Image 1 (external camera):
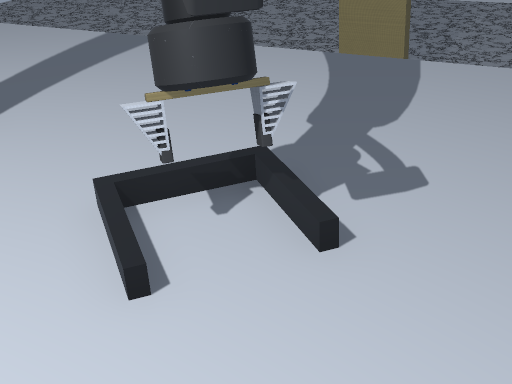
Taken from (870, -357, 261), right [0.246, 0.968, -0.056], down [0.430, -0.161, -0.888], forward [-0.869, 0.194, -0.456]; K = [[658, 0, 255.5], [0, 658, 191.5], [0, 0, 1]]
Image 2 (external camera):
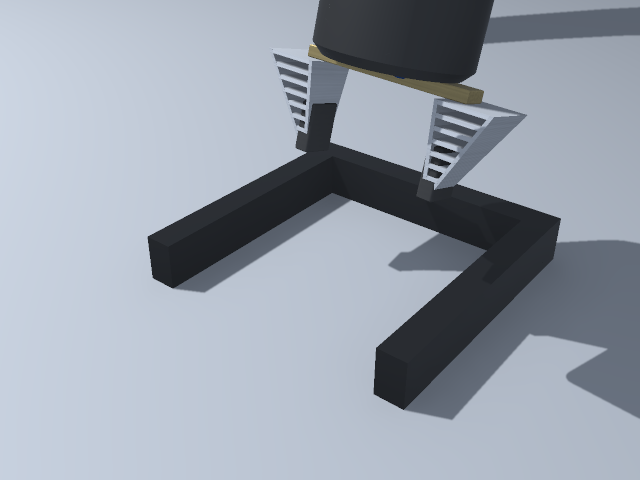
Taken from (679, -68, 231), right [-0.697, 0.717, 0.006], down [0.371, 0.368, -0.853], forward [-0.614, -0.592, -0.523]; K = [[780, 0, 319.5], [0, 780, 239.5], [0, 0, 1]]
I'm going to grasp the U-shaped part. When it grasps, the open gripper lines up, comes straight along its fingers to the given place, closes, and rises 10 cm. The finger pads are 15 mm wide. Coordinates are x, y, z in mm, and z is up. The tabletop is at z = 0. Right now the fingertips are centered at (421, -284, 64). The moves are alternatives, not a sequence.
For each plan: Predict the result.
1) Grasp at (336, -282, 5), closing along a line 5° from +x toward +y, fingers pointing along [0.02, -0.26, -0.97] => It's held firmly, and lifts cleanly.
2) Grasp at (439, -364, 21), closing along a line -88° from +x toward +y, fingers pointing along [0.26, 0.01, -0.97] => It's held firmly, and lifts cleanly.
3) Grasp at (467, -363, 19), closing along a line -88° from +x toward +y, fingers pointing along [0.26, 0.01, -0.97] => It's held firmly, and lifts cleanly.
